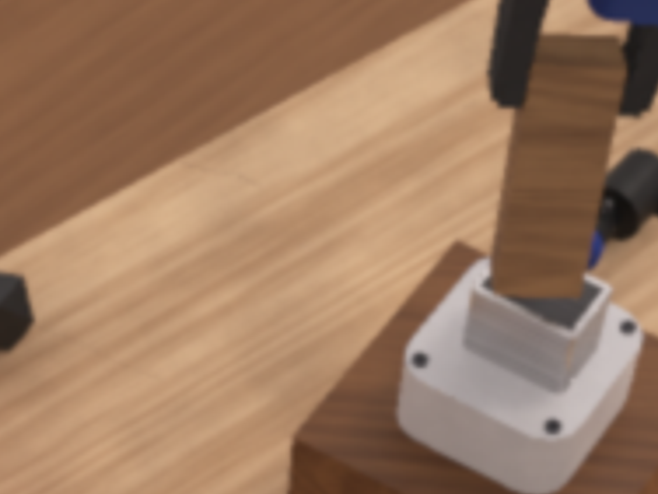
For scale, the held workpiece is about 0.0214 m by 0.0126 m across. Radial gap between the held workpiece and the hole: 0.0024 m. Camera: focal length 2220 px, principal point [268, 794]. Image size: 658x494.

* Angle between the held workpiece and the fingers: 7°
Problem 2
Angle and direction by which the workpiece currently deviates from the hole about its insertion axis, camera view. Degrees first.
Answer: 33° counterclockwise
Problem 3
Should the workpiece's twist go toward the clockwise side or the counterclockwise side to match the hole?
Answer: clockwise
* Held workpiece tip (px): [534, 282]
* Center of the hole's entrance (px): [542, 287]
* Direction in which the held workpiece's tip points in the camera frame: [-0.06, 0.64, 0.77]
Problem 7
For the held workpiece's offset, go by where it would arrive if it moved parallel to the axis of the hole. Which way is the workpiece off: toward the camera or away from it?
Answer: Toward the camera, 7 mm.
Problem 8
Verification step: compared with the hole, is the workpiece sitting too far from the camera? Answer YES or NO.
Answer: NO
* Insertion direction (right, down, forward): [-0.04, 0.51, 0.86]
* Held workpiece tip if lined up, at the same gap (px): [546, 264]
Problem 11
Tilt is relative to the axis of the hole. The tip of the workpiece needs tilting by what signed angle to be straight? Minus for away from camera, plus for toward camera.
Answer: -9°
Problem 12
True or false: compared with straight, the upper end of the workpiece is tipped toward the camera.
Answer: False
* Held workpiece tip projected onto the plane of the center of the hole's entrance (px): [529, 305]
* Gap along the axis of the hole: 8 mm
